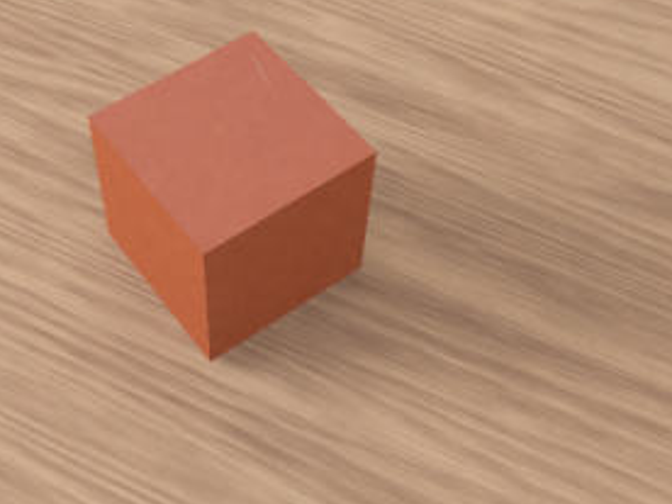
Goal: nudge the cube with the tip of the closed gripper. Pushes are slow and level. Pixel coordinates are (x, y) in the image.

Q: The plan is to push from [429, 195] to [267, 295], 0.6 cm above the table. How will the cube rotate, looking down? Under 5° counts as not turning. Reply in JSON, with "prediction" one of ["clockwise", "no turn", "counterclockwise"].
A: {"prediction": "clockwise"}
